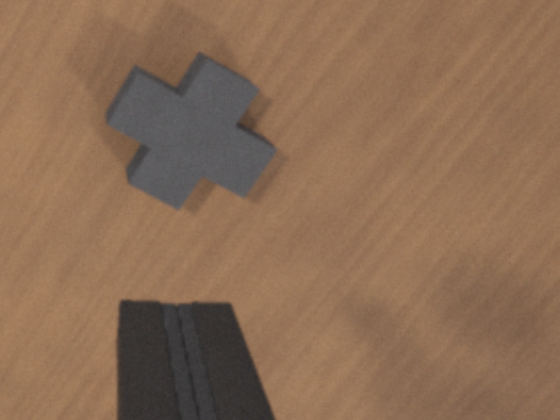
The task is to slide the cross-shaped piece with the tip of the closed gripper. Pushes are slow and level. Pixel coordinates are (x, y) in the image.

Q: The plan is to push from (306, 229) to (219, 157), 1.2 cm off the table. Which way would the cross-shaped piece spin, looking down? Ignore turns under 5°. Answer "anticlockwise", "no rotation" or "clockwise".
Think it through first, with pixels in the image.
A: In the image, it goes mostly left.
The center of mass is at (189, 131).
The push's line passes through the center of mass.
Pushing left, through the center of mass, slides it with almost no turn.
Answer: no rotation
